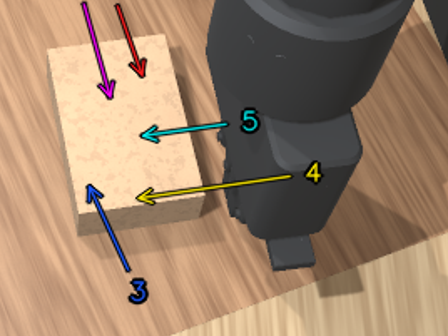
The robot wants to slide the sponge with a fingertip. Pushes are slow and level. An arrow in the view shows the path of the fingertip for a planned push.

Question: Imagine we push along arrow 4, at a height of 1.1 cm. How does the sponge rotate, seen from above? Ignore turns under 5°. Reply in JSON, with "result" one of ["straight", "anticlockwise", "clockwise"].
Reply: {"result": "clockwise"}
